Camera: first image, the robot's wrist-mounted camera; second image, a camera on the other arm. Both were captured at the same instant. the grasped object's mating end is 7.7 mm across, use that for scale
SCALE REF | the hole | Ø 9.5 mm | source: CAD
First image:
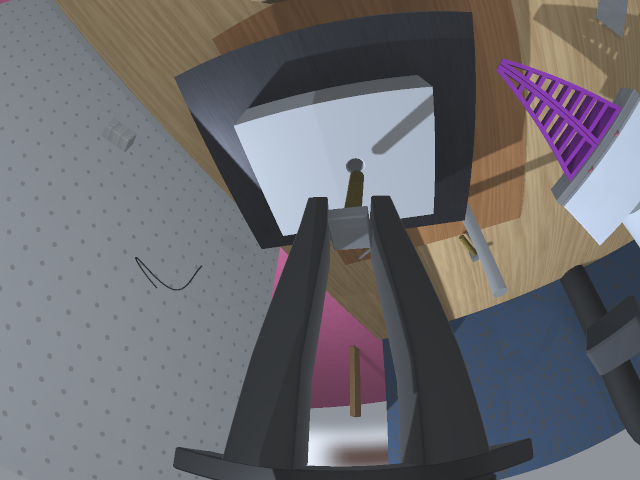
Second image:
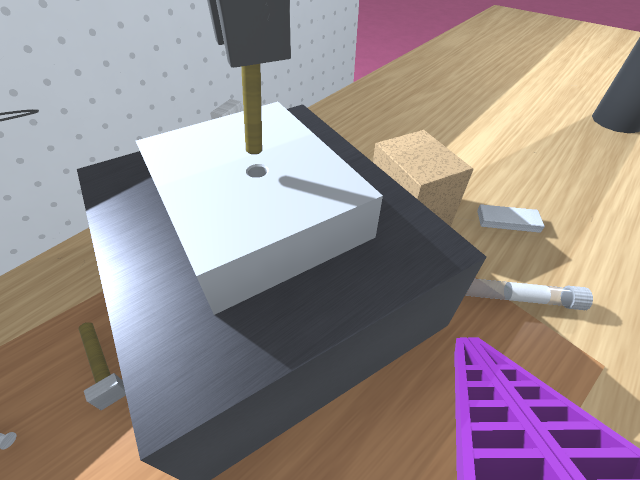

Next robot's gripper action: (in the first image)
Tilt the grasped object's back end 6° to the right and 9° further from the camera, pivoting on its tip. Then push it straight in.
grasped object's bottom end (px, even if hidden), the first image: (357, 176)
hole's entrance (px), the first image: (355, 166)
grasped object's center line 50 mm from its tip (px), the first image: (350, 229)
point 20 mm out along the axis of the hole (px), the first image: (358, 185)
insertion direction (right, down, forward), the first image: [0.04, -0.72, 0.69]
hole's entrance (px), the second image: (257, 170)
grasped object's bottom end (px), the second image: (254, 151)
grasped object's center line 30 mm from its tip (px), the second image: (251, 84)
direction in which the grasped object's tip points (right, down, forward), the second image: [-0.08, 0.78, 0.62]
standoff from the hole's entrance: 10.8 mm
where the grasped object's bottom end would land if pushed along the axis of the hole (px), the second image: (257, 170)
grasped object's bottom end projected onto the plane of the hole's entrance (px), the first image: (355, 166)
